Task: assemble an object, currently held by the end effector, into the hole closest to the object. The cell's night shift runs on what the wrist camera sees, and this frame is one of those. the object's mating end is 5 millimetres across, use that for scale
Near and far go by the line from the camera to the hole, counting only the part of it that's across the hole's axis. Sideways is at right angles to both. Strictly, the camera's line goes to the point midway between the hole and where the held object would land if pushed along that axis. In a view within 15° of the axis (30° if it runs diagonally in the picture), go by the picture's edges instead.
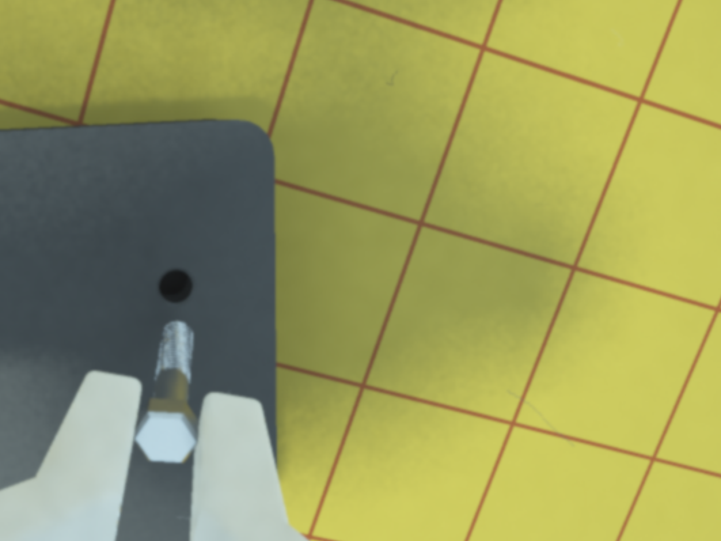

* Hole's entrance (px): (176, 287)
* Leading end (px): (177, 333)
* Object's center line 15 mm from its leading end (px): (171, 386)
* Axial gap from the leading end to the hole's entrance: 6 mm
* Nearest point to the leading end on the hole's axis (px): (182, 296)
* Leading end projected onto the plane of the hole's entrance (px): (172, 323)
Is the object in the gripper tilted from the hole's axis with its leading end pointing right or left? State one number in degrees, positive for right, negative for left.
17
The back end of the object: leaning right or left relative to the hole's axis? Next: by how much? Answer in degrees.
17 degrees left
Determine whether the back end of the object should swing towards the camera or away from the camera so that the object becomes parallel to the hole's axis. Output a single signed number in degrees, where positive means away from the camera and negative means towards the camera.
-5
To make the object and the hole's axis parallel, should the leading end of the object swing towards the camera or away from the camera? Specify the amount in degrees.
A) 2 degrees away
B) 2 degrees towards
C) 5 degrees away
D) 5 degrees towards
C
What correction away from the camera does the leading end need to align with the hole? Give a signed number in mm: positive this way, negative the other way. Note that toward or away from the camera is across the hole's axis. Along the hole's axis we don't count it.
-5
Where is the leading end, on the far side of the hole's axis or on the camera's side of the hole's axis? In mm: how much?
5 mm to the far side
